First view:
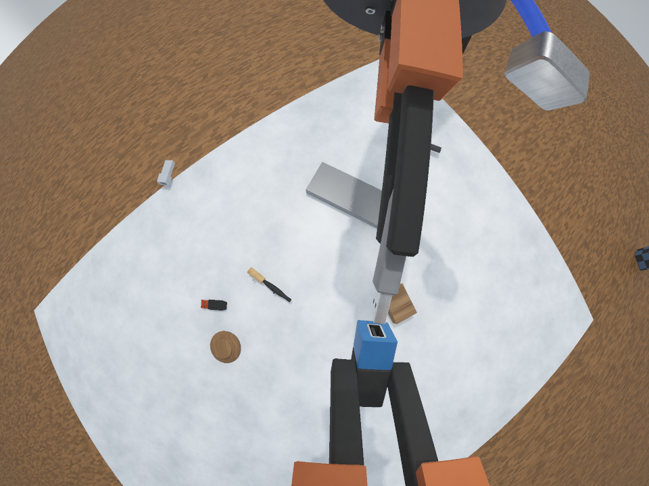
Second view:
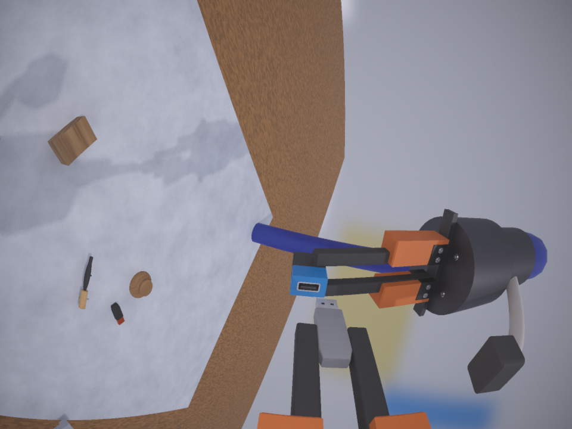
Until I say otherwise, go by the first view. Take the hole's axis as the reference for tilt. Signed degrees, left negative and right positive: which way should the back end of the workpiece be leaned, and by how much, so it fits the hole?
-4.0°
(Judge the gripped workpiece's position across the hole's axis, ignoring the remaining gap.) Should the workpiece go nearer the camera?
No
